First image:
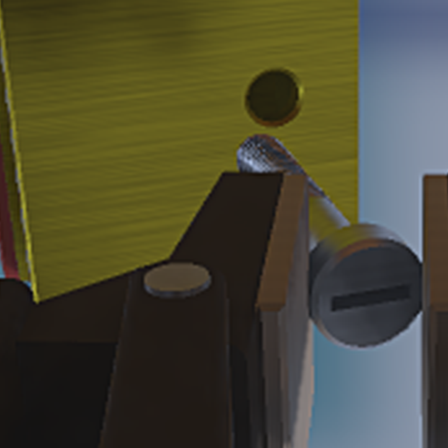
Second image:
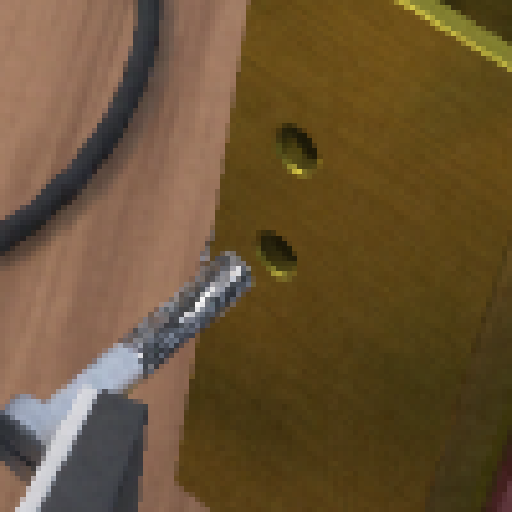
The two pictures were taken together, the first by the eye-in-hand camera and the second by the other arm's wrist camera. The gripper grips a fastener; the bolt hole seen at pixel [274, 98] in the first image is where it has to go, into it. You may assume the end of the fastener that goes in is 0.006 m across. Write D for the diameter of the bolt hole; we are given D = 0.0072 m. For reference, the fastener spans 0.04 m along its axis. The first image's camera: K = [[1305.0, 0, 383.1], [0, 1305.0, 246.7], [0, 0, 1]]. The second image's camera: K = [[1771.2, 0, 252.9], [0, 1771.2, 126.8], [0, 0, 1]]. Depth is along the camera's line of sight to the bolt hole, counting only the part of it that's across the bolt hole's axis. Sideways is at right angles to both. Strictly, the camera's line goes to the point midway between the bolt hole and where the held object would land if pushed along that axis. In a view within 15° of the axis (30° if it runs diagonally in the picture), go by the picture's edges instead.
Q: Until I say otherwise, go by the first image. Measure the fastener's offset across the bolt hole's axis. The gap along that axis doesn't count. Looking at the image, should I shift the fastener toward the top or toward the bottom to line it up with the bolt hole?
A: Shift it toward the bottom of the image.
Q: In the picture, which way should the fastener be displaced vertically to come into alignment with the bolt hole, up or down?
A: Down
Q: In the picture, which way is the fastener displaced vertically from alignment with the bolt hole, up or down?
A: Up
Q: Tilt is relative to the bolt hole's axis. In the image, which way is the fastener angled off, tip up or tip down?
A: Tip down
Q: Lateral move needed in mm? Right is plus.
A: 8.3 mm
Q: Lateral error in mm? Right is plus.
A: -8.3 mm
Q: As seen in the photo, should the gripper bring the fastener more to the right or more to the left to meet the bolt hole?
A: It should bring it more to the right.
